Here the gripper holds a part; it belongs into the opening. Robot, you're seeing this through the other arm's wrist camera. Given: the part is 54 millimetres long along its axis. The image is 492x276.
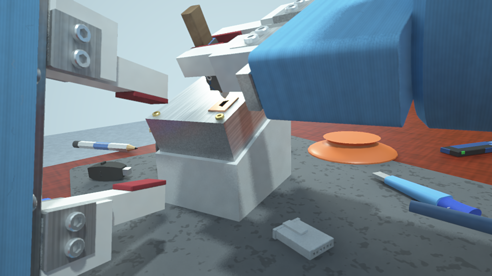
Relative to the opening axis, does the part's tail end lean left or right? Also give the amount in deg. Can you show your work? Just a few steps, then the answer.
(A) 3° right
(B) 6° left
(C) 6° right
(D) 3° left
Tip at [226, 96]
50 mm back along its center line: [193, 17]
If it were straight, that would be at [202, 10]
The difference has a component of 10.3 px left
At about 1.95 px/mm, that's 10.3 / 1.95 = 5.3 mm
Its tail end leans asin(5.3 / 50) = 6° that way, so its tip points right
Answer: B
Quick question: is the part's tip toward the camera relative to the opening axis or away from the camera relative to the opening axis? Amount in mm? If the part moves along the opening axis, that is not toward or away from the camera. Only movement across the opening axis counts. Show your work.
Tip at [226, 96], opening at [223, 103]
Gap along the axis ≈ 3.6 mm
Pushed straight in, it lands at [227, 101]
Its miss has a component of 0.7 px away from the camera
Scale that way ≈ 0.64 px/mm
Offset = 0.7 / 0.64 = 1.1 mm
Answer: away, 1.1 mm
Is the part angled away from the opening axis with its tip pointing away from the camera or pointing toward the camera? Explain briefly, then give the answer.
If it were straight, the part would be seen about 68° from end-on
It's seen about 58° from end-on
Its tail end leans 68 - 58 = 10° toward the camera, so its tip points away from the camera
Answer: away
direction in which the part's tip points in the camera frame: [0.29, 0.70, 0.66]
